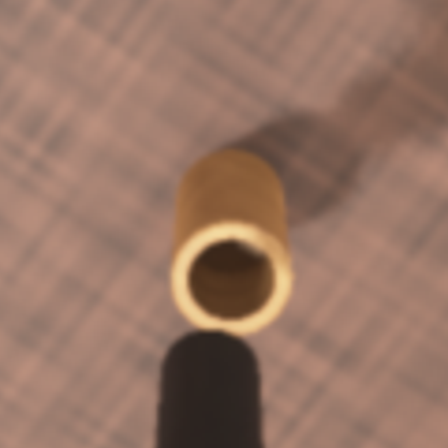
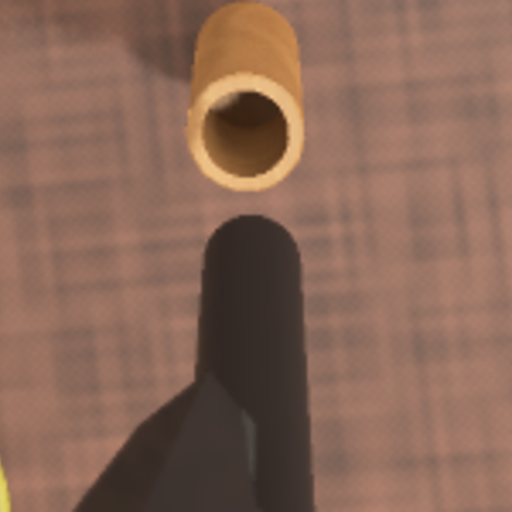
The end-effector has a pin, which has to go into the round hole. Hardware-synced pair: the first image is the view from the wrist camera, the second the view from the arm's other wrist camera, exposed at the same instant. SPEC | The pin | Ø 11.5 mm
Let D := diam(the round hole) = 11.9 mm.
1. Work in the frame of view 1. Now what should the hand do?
Move the pin 2.7 mm to the right and 1.0 mm further from the camera. Then guide it straight in.
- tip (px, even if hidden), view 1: [210, 368]
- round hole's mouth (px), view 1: [231, 279]
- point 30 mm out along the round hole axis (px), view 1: [233, 361]
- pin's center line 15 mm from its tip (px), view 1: [209, 417]
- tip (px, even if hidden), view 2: [252, 257]
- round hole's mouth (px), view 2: [245, 133]
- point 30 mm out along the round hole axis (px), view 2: [243, 218]
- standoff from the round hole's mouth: 34.9 mm
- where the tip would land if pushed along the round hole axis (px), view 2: [252, 153]
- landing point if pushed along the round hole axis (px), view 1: [211, 272]
